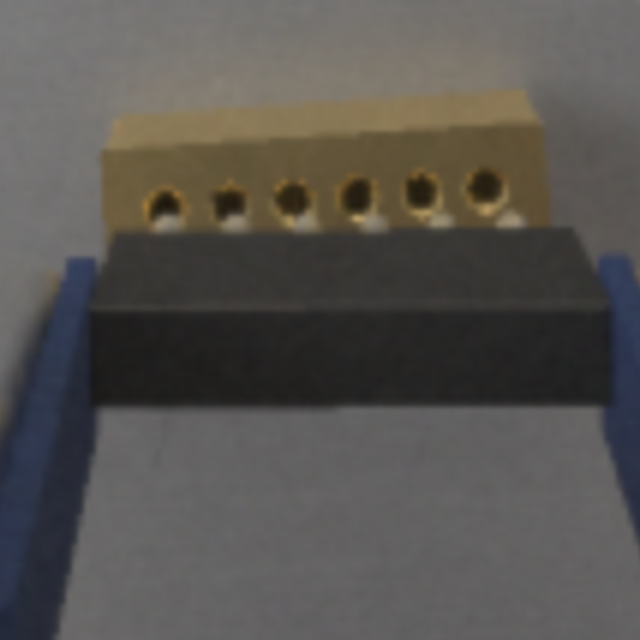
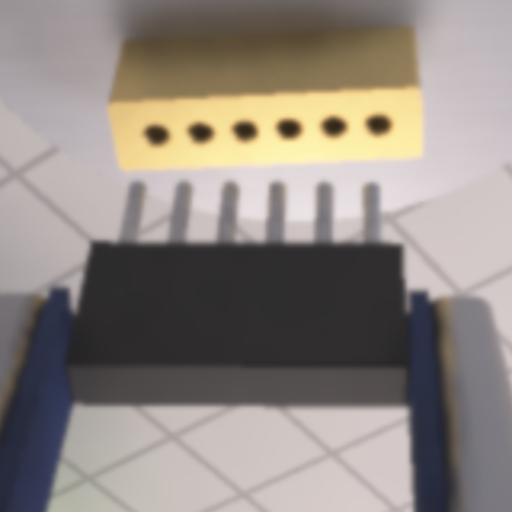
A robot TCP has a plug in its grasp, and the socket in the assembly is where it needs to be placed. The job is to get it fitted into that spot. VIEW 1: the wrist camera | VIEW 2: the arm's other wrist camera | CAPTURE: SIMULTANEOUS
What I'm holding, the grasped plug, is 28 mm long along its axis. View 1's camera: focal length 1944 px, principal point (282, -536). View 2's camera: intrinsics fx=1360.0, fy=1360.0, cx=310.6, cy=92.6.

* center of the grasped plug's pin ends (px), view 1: (339, 227)
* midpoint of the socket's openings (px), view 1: (325, 200)
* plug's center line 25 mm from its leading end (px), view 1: (349, 340)
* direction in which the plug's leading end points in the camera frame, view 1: [0.01, 0.11, 0.99]
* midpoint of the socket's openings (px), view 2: (266, 130)
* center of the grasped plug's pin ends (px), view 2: (254, 187)
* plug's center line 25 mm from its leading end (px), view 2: (239, 362)
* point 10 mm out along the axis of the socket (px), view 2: (263, 188)
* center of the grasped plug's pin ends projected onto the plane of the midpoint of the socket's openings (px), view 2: (258, 133)
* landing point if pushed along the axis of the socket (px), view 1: (337, 194)

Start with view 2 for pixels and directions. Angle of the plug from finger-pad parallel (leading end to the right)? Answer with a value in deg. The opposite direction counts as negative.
0

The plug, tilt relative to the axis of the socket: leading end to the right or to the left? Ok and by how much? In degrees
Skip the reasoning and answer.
0 degrees

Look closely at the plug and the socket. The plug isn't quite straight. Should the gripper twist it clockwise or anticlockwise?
anticlockwise
